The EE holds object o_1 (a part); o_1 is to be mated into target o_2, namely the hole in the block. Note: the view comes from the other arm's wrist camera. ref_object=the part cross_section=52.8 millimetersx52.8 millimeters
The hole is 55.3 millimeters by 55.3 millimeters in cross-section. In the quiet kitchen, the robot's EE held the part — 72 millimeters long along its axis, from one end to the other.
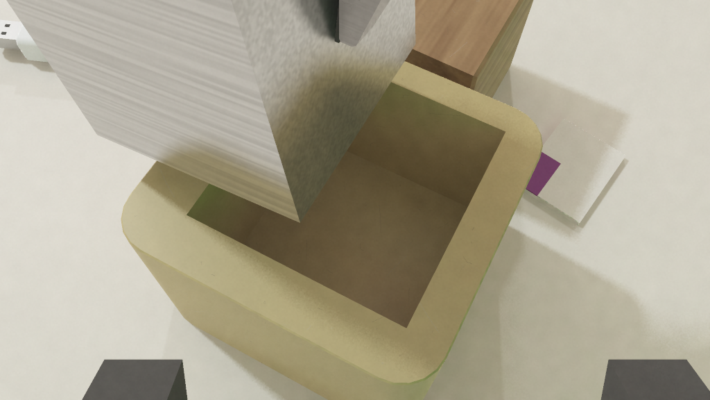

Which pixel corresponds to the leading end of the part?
(260, 89)
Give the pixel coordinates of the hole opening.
(351, 171)
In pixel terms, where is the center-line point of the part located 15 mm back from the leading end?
(245, 40)
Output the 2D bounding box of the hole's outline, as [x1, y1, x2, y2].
[186, 46, 505, 328]
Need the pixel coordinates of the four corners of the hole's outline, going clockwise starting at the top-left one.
(308, 46), (505, 131), (406, 328), (186, 215)
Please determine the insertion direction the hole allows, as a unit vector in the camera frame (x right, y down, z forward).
[-0.01, 0.46, 0.89]
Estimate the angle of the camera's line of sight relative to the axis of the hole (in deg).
30
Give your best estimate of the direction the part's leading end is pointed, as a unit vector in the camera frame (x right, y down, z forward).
[0.09, 0.53, 0.84]
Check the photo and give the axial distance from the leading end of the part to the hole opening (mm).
12.7
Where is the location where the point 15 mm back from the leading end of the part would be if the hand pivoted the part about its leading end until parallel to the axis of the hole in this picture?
(251, 45)
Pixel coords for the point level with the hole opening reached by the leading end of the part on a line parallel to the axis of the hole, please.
(265, 120)
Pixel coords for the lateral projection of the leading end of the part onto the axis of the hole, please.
(352, 143)
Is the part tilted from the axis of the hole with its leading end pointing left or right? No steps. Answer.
right
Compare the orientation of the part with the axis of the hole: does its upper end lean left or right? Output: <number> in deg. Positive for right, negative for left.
-5
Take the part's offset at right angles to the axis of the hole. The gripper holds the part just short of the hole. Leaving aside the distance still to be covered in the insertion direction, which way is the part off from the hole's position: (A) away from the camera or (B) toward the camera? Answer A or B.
A
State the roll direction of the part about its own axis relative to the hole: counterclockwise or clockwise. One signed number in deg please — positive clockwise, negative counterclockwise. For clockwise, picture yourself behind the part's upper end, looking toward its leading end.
0
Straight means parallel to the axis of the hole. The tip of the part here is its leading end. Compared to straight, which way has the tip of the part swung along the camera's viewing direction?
Toward the camera
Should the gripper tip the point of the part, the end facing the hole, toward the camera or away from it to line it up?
Away from it
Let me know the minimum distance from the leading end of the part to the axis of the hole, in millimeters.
25.3
